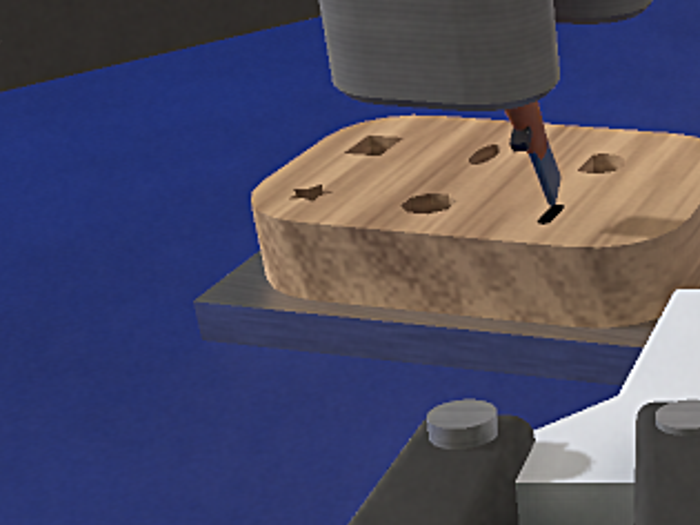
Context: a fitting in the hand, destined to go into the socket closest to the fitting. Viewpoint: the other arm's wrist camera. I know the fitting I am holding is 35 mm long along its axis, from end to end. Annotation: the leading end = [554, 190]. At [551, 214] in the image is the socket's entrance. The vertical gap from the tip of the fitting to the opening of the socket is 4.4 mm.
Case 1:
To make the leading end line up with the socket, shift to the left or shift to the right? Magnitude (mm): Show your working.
Leading end at [554, 190], socket at [551, 214]
Gap along the axis ≈ 4.4 mm
Pushed straight in, it lands at [558, 224]
Its miss has a component of 6.1 px to the right
Scale that way ≈ 8.34 px/mm
Offset = 6.1 / 8.34 = 0.7 mm
Answer: Left, 0.7 mm
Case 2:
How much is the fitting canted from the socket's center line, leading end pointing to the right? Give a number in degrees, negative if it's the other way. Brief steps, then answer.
Leading end at [554, 190]
10 mm back along its center line: [530, 126]
If it were straight, that would be at [546, 110]
The difference has a component of 17.8 px to the left
At about 8.81 px/mm, that's 17.8 / 8.81 = 2.0 mm
Its rear end leans asin(2.0 / 10) = 12° that way, so its leading end points to the right
Answer: 12
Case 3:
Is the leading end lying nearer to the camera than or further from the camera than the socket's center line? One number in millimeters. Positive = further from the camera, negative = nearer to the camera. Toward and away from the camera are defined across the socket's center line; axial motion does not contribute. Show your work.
Leading end at [554, 190], socket at [551, 214]
Gap along the axis ≈ 4.4 mm
Pushed straight in, it lands at [558, 224]
Its miss has a component of 11.2 px nearer to the camera
Scale that way ≈ 3.25 px/mm
Offset = 11.2 / 3.25 = 3.4 mm
Answer: -3.4
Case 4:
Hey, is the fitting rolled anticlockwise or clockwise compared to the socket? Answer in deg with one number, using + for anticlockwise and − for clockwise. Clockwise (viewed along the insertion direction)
10
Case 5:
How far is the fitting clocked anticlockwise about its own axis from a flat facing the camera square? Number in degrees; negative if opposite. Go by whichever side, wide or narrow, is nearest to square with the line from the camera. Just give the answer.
-22
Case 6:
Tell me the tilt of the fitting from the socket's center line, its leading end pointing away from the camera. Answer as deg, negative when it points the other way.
18
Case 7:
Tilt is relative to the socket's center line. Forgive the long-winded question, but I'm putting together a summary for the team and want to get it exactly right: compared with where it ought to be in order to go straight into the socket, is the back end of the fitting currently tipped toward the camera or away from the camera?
Toward
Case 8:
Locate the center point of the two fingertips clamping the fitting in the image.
[507, 45]
